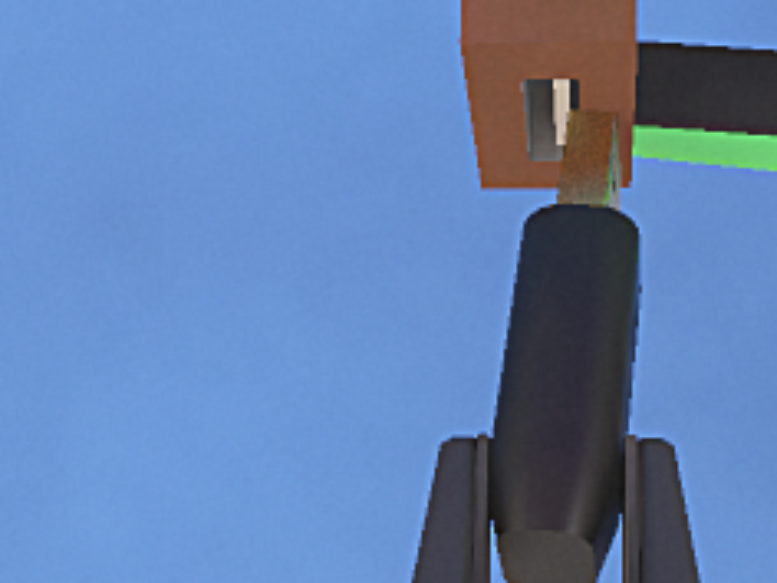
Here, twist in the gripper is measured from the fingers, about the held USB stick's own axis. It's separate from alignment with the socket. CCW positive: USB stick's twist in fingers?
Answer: +4°
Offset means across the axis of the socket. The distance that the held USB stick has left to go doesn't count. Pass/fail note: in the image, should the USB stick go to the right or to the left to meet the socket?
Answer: To the left
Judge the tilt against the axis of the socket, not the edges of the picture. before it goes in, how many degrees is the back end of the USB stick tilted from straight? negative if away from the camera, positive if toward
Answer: +11°
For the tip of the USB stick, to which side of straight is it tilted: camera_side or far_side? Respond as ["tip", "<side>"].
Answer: ["tip", "far_side"]
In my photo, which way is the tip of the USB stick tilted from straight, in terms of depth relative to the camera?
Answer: Away from the camera
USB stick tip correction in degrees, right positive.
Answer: -6
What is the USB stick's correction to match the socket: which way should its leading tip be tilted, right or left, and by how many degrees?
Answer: Left, 6 degrees
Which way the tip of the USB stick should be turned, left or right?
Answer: It should be turned to the left.
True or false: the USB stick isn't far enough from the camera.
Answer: False
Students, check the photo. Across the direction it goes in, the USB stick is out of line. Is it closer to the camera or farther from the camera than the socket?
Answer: Farther
